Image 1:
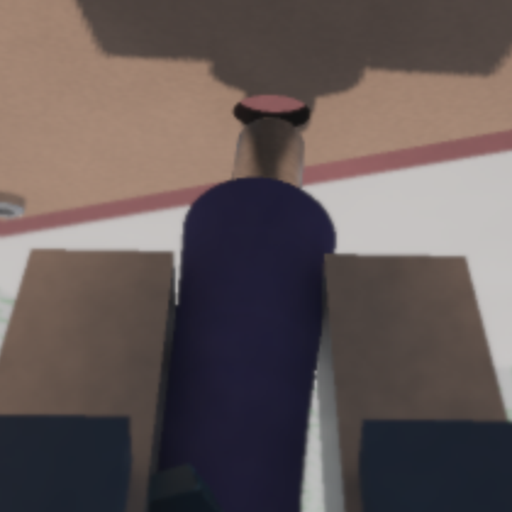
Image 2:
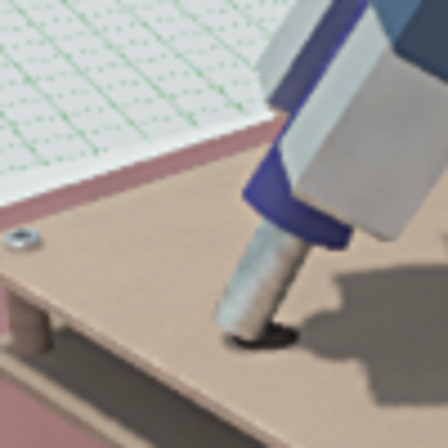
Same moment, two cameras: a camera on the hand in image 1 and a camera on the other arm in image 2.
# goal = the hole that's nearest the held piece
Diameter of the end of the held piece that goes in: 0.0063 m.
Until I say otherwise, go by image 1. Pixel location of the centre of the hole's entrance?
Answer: [272, 113]
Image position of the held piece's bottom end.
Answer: [271, 144]
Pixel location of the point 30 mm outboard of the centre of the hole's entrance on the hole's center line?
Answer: [256, 452]
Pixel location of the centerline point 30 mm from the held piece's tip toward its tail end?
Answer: [240, 390]
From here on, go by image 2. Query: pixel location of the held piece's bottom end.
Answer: [236, 326]
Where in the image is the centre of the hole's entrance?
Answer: [266, 336]
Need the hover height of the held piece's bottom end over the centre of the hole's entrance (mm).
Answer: 1.6 mm
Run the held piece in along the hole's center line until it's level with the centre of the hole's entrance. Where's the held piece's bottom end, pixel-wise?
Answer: [237, 339]
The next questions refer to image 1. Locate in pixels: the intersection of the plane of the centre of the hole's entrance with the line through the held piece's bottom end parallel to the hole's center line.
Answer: [271, 128]
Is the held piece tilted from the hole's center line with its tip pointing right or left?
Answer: right
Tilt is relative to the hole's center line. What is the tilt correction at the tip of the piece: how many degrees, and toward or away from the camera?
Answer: 30° toward the camera
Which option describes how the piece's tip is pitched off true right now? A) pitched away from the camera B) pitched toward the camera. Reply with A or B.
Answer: A
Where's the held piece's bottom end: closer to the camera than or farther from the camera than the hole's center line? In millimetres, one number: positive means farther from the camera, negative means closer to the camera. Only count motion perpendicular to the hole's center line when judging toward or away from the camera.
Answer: 3.2
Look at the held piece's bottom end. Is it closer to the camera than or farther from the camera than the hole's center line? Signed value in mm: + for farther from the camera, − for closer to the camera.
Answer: 3.2
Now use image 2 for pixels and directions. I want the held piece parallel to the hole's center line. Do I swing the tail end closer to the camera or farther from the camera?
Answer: closer
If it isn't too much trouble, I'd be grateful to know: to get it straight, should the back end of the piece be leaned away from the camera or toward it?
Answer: Toward
